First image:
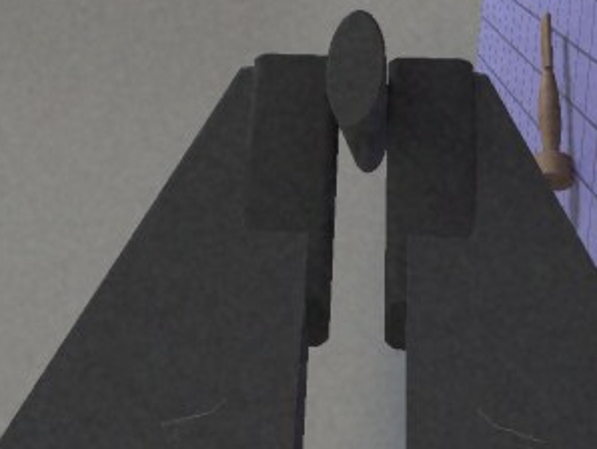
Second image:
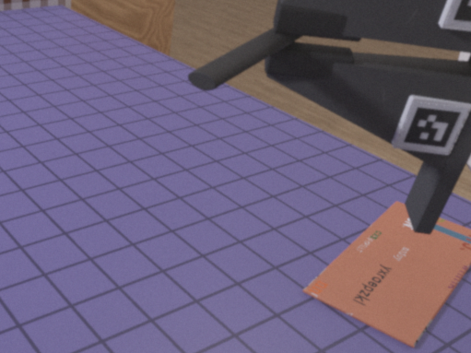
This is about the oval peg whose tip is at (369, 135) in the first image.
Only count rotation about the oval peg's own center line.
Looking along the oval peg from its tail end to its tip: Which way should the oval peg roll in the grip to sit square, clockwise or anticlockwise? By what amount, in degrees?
4° anticlockwise
